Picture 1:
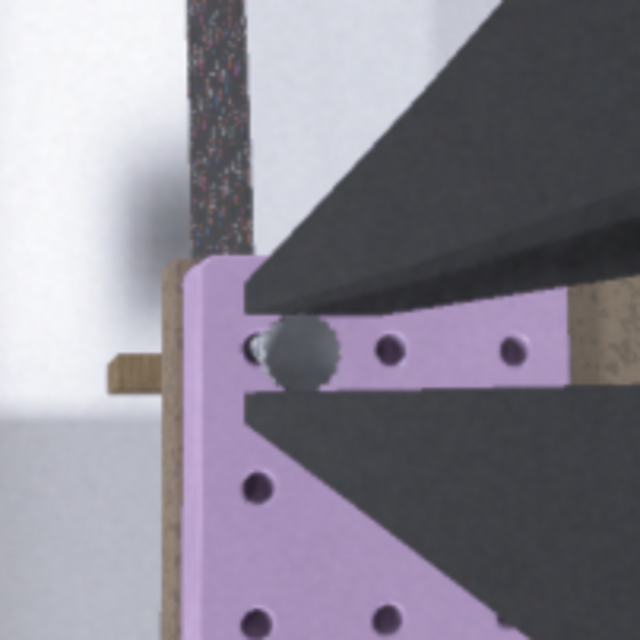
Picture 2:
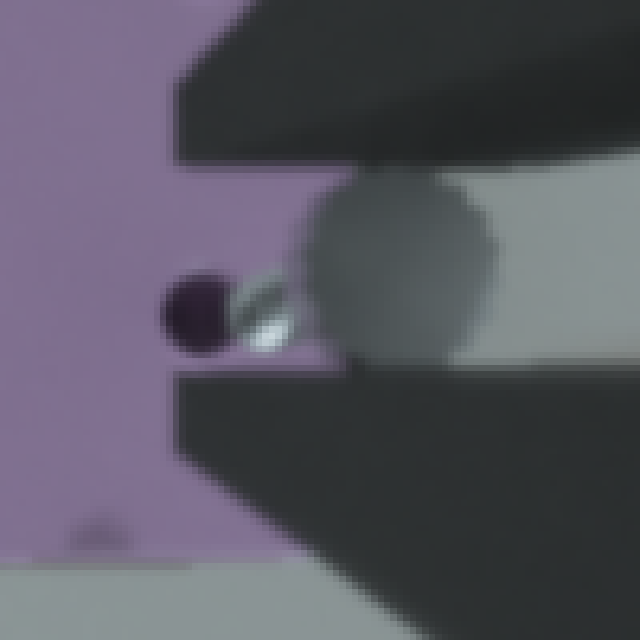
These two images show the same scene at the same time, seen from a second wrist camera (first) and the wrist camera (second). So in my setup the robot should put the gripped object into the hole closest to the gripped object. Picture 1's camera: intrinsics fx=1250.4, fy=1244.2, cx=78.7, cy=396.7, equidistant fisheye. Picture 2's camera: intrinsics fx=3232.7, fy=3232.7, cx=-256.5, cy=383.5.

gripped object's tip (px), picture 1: [265, 346]
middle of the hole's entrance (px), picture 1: [259, 348]
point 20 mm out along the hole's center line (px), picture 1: [294, 342]
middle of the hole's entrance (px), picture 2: [204, 315]
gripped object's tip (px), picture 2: [264, 313]
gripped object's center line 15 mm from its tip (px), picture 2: [369, 279]
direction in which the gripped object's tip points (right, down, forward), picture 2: [-0.16, 0.08, 0.98]
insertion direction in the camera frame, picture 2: [-0.17, 0.00, 0.99]
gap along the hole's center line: 7.3 mm
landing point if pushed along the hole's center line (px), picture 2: [219, 316]
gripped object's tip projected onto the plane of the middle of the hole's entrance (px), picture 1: [253, 348]

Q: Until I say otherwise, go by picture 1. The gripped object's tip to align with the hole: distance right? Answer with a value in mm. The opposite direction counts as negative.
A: +0.8

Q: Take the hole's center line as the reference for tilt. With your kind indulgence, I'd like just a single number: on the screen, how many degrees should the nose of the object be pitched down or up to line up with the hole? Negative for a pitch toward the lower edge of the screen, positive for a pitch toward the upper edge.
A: -5°
